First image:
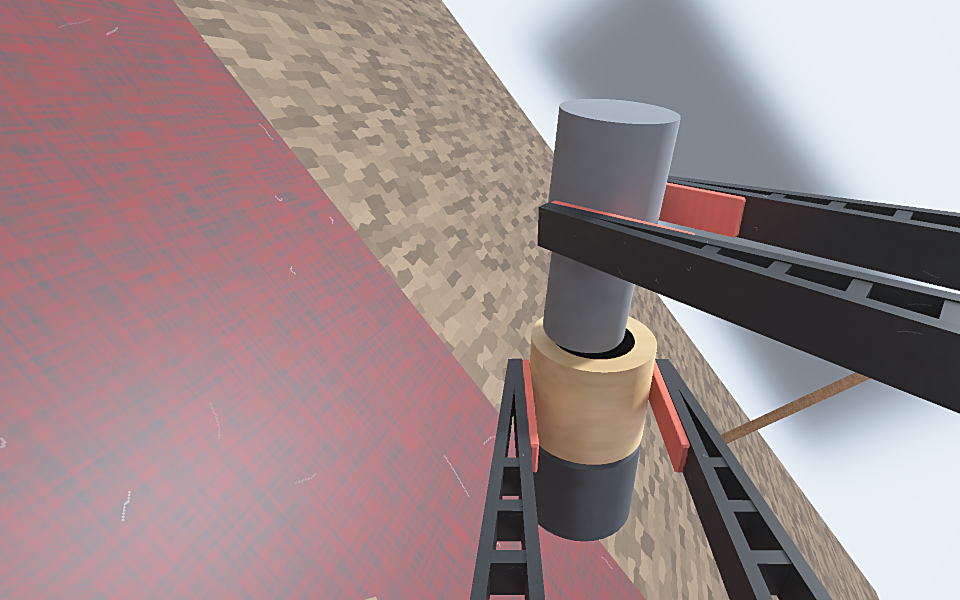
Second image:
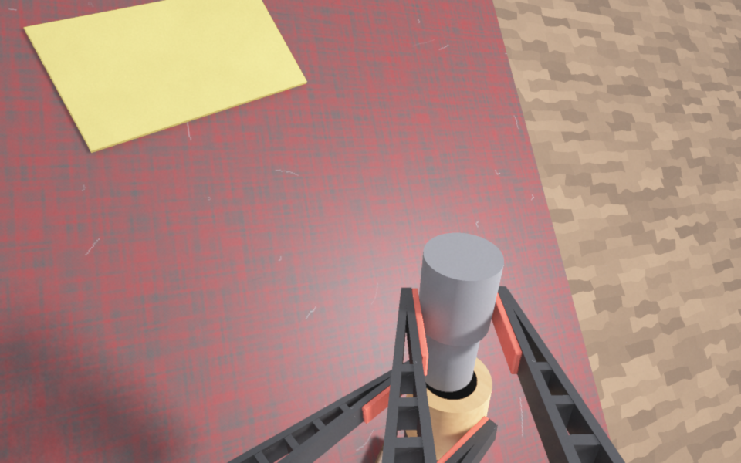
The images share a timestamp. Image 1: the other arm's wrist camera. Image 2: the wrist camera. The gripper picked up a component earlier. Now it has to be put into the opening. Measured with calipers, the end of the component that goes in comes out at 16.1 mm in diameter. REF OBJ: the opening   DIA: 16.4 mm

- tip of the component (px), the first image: (582,331)
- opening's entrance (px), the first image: (593,336)
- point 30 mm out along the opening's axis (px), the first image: (608,190)
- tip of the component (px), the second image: (444,369)
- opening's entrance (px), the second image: (449,377)
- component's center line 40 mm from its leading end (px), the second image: (461,263)
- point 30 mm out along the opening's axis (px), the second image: (459,297)
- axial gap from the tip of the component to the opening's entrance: 1 mm
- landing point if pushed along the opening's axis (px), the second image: (444,372)
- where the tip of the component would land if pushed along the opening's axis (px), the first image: (582,336)
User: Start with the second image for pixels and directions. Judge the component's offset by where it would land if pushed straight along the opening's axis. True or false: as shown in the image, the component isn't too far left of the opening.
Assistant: False
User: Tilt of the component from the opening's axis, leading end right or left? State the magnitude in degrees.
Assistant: left, 2°
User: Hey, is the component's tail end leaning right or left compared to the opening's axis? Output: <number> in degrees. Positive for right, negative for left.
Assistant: 2
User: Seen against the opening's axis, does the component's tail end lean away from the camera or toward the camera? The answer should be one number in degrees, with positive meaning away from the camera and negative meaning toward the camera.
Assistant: -3
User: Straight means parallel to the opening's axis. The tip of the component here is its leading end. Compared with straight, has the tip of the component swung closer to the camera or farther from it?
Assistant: farther
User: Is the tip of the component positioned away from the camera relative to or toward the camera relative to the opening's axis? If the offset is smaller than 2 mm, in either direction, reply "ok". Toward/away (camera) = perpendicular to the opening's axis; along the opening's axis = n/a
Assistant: ok
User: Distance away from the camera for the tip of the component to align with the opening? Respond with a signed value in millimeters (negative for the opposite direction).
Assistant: -1
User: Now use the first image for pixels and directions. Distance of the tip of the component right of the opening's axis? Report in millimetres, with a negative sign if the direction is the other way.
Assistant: -2
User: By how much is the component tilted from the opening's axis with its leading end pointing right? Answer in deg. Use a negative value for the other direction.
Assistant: -3
